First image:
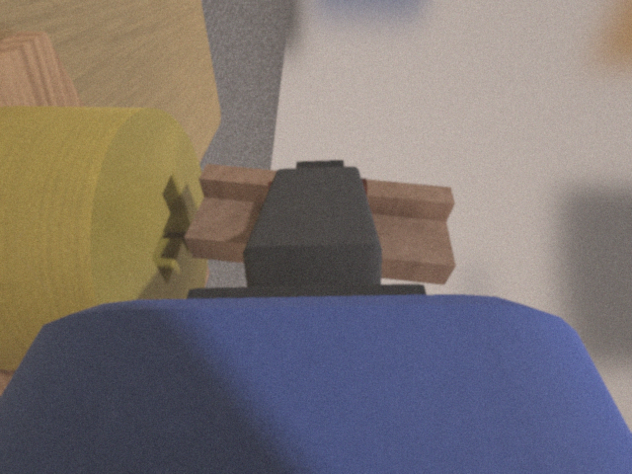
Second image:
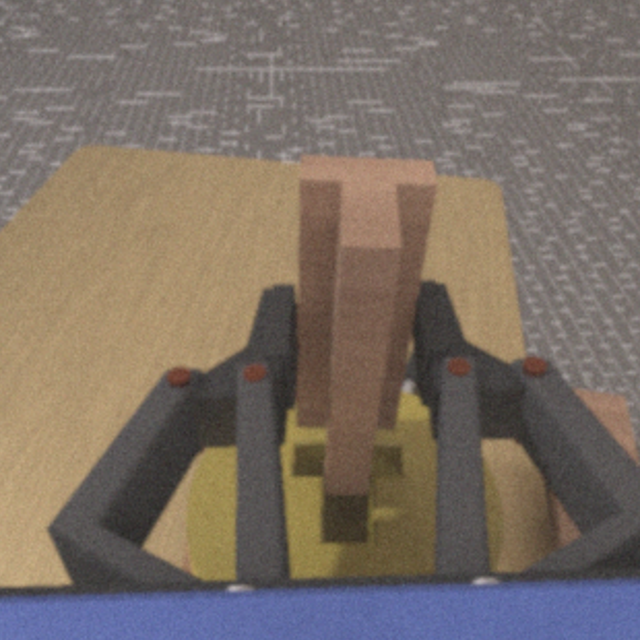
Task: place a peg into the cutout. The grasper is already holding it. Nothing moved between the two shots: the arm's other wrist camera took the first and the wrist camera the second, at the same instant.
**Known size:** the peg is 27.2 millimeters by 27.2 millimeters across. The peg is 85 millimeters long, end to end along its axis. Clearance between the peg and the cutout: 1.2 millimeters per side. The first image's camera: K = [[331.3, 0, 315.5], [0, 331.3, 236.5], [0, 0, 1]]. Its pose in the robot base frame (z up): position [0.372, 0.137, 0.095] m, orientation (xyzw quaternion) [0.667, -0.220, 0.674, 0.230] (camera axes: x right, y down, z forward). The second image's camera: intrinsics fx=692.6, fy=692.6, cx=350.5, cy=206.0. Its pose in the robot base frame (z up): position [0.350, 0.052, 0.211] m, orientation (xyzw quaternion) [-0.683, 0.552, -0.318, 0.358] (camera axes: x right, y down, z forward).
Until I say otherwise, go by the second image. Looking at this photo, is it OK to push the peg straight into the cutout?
Not yet. Swing the peg's tail end 6° away from the camera, pivoting on its tip. Move the peg 0.14 cm right and 0.71 cm towards the camera. Then guide it straight in.
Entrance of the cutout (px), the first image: (174, 235)
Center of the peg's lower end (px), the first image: (202, 218)
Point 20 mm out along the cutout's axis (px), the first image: (232, 235)
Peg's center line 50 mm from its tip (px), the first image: (343, 232)
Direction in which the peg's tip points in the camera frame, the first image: [-0.99, -0.10, 0.04]
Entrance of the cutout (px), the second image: (348, 489)
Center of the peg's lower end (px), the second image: (345, 446)
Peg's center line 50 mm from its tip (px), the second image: (357, 320)
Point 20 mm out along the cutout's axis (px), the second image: (351, 439)
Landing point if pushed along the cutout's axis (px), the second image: (344, 465)
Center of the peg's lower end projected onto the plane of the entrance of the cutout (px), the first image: (179, 218)
